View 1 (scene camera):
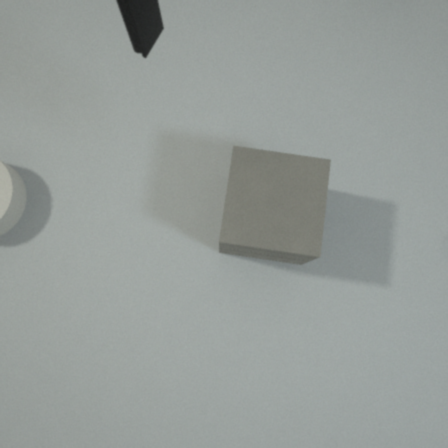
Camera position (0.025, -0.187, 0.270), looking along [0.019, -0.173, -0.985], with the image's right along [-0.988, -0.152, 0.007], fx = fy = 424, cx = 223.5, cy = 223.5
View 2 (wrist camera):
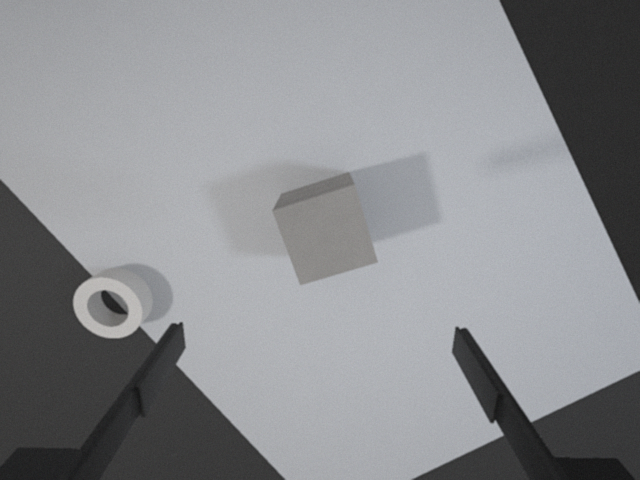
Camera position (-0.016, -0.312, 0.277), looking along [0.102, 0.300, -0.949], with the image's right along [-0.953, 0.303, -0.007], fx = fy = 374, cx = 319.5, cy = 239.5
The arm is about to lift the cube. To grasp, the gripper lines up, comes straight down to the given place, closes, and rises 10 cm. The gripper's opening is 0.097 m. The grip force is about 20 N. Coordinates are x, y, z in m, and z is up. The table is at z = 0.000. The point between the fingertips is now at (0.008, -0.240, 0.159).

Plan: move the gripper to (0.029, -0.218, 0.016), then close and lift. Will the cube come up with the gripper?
No

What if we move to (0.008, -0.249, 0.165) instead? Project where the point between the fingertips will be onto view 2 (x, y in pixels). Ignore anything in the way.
(310, 324)

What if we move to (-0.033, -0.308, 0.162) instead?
(383, 109)

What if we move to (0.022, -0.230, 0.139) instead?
(296, 337)

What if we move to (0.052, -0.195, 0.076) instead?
(275, 338)

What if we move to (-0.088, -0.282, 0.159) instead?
(581, 138)

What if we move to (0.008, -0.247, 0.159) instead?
(312, 320)

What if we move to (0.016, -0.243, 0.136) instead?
(300, 304)
